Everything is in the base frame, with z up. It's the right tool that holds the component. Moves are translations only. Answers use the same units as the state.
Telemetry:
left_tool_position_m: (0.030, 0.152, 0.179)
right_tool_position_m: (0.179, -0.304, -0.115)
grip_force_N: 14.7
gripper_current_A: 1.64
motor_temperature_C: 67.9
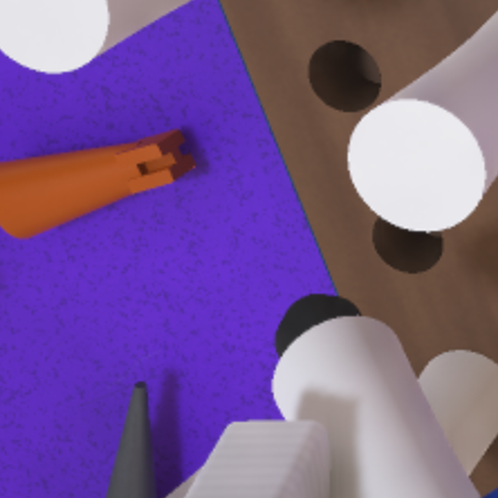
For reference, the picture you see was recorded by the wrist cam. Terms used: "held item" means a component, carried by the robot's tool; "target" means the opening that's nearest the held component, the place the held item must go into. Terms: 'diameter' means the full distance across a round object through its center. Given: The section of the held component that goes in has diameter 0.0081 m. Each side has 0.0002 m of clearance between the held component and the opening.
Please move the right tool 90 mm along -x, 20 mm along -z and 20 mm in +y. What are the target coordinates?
(0.089, -0.284, -0.135)
